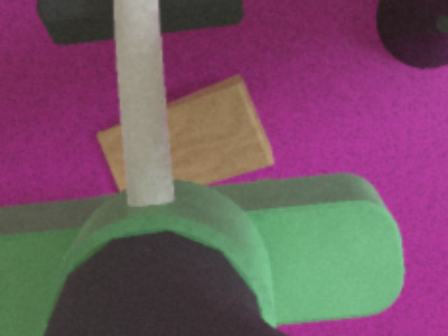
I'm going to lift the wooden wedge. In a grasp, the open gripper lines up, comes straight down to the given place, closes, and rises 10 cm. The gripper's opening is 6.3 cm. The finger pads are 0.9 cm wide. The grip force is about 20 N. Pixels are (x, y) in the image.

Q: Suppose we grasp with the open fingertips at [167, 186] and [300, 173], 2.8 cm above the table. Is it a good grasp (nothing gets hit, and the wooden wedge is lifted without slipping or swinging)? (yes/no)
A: no
